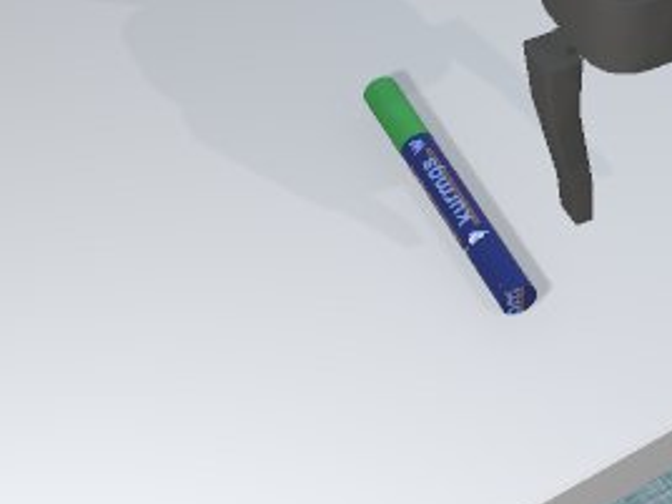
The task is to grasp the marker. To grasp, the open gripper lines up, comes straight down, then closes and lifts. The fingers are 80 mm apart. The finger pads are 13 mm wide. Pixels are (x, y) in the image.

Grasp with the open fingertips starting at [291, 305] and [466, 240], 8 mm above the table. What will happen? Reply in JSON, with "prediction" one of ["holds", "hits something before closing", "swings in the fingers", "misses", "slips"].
{"prediction": "hits something before closing"}
